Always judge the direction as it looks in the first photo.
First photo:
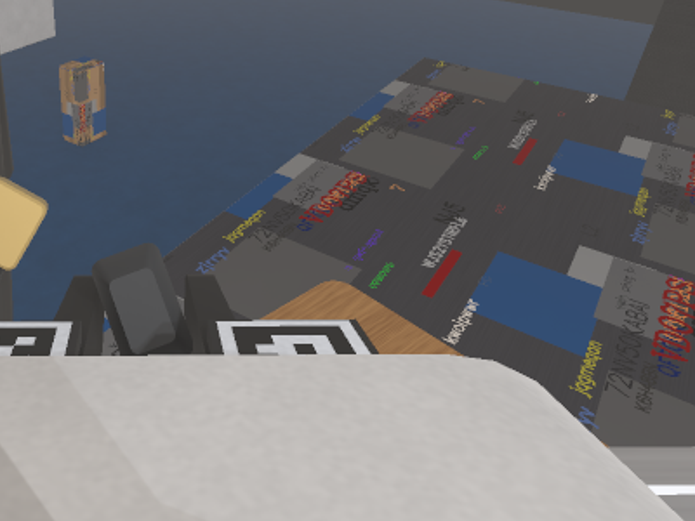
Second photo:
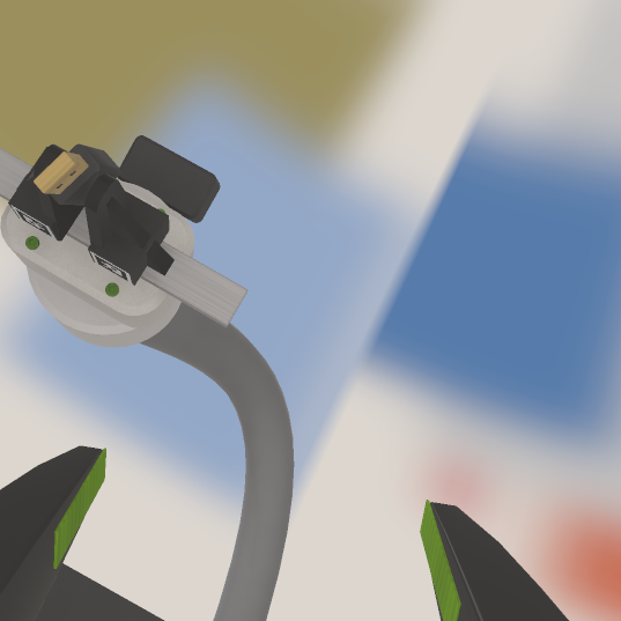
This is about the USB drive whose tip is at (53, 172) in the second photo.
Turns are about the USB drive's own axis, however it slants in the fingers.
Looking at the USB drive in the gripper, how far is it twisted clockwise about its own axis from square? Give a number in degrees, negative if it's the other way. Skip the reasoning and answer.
-20
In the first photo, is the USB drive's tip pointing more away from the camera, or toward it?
away
